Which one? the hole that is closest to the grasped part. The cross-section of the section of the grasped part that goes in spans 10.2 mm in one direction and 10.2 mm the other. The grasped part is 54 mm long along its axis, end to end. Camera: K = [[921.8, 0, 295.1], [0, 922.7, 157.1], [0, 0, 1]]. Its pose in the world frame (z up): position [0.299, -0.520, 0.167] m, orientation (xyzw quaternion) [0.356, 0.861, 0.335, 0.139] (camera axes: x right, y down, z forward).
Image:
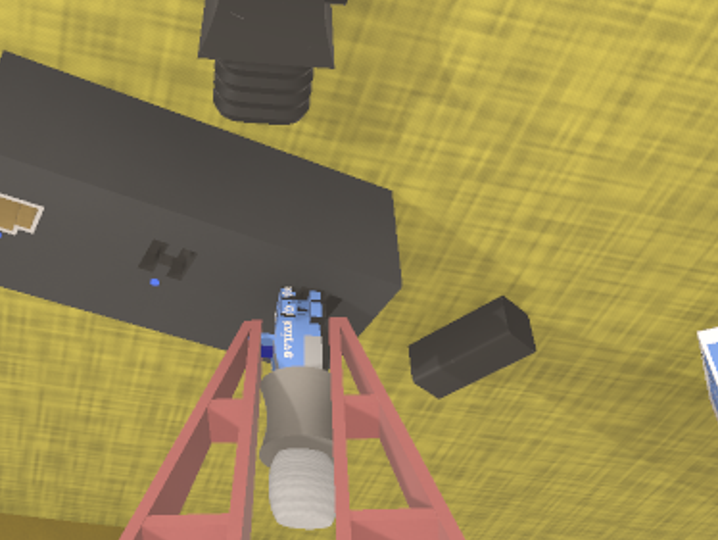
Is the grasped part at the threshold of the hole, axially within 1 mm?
yes
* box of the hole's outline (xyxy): [283, 287, 343, 322]
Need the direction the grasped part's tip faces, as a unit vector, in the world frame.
[0.04, 0.02, -1.00]
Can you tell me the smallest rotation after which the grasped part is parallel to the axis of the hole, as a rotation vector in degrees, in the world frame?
[-1, 2, 0]
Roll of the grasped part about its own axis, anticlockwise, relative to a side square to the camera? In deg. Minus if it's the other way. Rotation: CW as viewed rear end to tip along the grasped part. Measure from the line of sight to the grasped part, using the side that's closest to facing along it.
-10.5
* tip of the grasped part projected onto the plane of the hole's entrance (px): (299, 300)
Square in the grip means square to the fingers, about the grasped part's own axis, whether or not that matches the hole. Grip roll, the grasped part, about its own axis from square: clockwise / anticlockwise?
clockwise
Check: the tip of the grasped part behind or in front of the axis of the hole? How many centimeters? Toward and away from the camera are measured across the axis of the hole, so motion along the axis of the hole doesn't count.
0.20 cm in front
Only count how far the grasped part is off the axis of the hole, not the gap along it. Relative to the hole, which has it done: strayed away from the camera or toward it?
toward
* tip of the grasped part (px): (299, 301)
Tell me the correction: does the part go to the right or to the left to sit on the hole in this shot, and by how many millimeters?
To the right, 3.2 millimeters
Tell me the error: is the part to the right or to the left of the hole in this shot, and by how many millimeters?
To the left, 3.2 millimeters
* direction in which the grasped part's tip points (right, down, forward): [-0.02, -0.65, 0.76]
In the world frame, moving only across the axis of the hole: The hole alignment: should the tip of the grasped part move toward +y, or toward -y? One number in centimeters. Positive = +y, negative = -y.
0.36
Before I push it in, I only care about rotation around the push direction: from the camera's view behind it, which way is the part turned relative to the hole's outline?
Counterclockwise
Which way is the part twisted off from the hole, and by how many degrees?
Counterclockwise, 16.6°
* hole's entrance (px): (312, 305)
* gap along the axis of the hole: 0.04 cm
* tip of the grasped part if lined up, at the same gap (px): (312, 306)
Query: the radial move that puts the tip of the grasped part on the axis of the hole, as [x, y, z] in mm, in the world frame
[-0.9, 3.6, 0.0]
